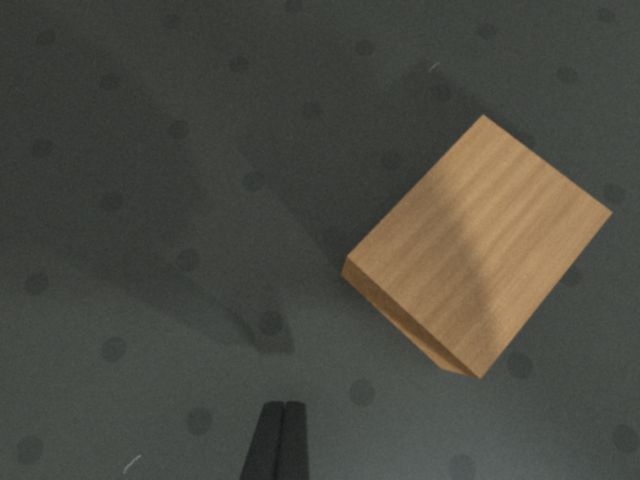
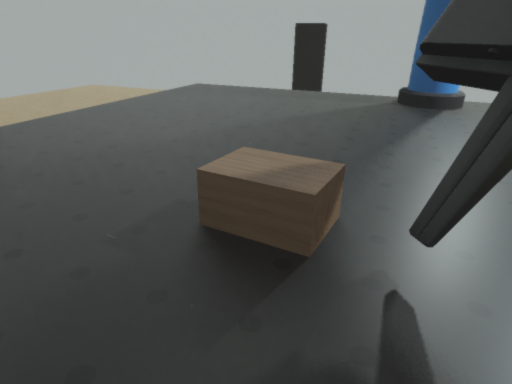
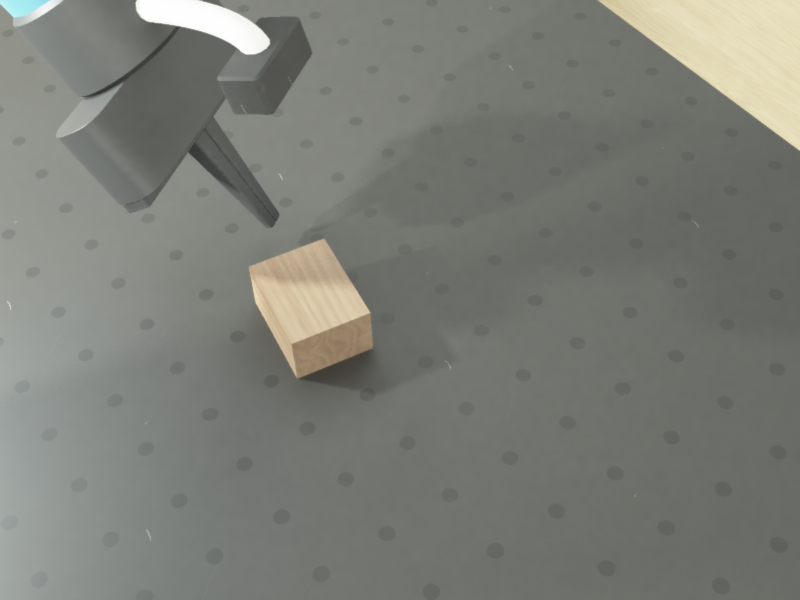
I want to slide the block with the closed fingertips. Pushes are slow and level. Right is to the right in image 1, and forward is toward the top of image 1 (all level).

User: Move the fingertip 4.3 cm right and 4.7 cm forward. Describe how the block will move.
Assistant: It slides, and turns clockwise by about 10° (seen from above).
